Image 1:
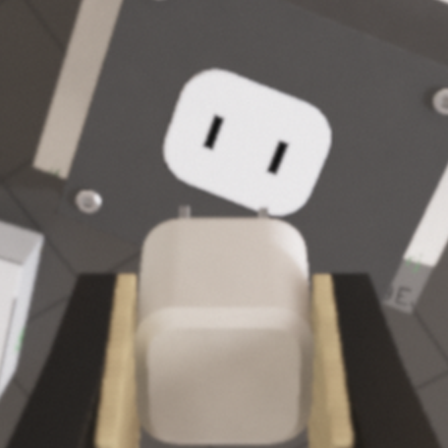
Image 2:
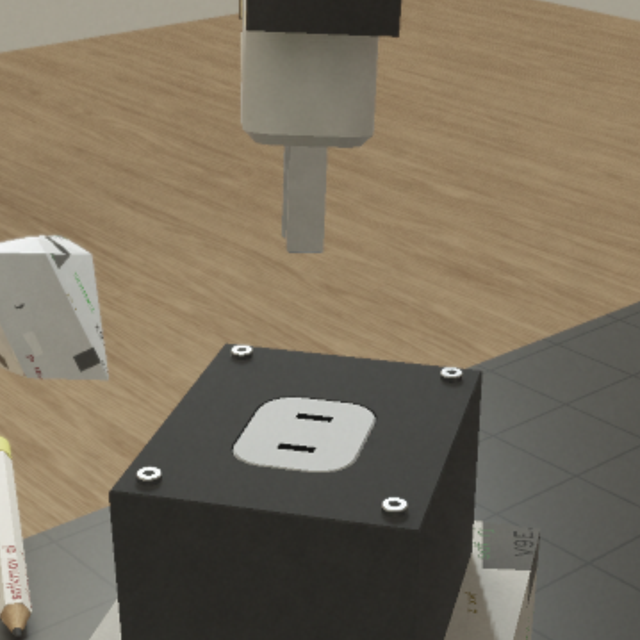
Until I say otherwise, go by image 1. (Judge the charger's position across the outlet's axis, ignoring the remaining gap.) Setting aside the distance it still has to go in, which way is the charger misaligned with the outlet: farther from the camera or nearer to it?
Nearer

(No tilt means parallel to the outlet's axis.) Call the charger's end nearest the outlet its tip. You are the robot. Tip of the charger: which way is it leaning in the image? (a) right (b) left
b

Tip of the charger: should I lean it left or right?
Right.

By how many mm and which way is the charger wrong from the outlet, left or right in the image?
1.3 mm right

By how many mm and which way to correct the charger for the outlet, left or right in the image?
1.3 mm left

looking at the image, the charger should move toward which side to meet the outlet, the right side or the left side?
the left side

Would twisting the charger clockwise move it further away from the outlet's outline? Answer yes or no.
No
